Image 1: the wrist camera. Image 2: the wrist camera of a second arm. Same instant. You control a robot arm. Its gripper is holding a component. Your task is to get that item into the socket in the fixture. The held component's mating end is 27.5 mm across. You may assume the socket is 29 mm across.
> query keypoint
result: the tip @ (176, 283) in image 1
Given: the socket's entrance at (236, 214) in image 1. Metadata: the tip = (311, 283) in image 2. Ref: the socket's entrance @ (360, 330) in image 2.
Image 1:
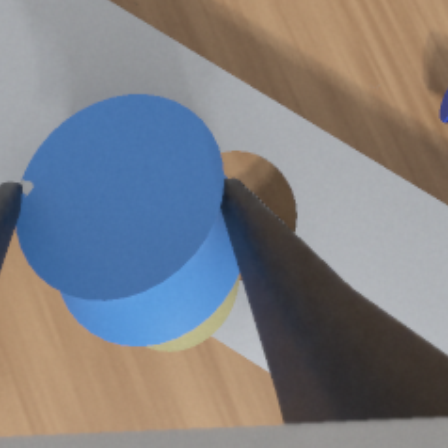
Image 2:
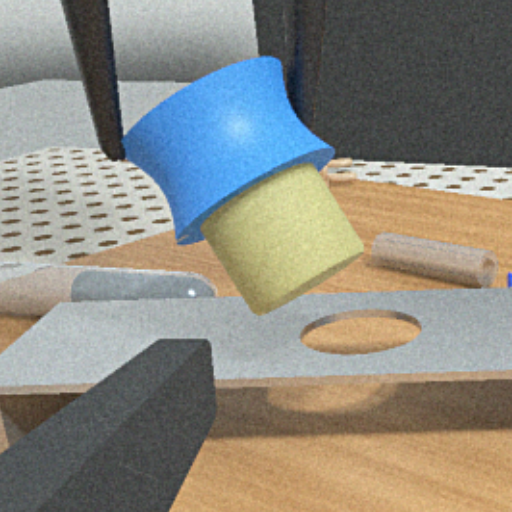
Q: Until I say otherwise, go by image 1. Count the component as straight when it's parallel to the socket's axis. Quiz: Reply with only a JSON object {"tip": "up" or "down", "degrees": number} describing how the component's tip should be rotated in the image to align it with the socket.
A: {"tip": "up", "degrees": 29}
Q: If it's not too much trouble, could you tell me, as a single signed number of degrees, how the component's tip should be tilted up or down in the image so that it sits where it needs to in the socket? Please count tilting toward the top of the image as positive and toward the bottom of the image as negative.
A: +29°
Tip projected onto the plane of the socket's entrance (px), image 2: (320, 362)
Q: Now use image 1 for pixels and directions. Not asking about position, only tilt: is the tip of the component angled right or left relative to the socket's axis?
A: Right
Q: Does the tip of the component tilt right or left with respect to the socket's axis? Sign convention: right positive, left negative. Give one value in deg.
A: 17
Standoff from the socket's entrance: 18 mm
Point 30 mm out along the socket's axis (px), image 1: (254, 224)
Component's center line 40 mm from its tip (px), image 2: (210, 122)
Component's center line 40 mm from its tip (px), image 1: (123, 196)
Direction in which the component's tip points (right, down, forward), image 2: [0.53, 0.85, 0.06]
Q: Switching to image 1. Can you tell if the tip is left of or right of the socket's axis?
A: Left
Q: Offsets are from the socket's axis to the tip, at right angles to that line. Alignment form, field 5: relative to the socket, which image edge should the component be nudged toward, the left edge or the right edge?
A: Right edge
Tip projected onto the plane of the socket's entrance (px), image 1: (172, 272)
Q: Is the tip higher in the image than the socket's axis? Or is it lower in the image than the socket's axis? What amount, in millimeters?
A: Lower, 13 mm
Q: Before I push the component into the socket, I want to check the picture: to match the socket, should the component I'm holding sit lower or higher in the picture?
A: higher
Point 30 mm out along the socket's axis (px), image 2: (349, 207)
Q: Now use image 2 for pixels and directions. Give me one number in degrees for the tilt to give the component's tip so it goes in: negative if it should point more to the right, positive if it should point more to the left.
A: +26°
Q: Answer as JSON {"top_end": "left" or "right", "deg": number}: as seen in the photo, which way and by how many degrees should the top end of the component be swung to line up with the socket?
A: {"top_end": "right", "deg": 26}
